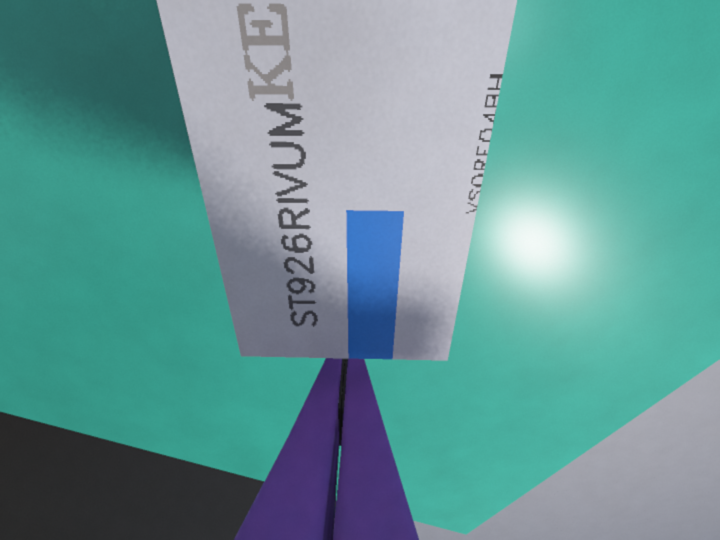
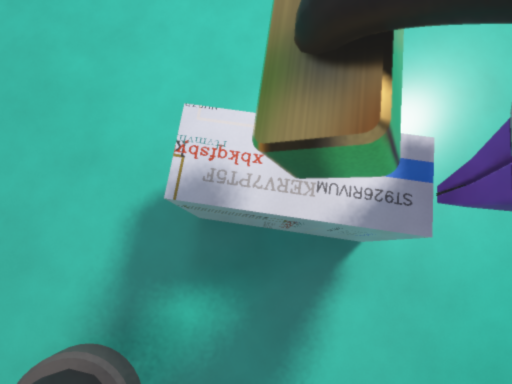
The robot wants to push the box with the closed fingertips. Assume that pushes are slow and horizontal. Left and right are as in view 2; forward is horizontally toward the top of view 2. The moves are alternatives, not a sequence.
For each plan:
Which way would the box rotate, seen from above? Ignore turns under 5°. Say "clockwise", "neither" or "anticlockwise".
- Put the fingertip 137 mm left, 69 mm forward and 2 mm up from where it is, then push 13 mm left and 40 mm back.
anticlockwise
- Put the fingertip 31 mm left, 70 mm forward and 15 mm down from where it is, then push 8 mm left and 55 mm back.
clockwise
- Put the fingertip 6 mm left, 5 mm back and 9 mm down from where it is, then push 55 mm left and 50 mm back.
clockwise
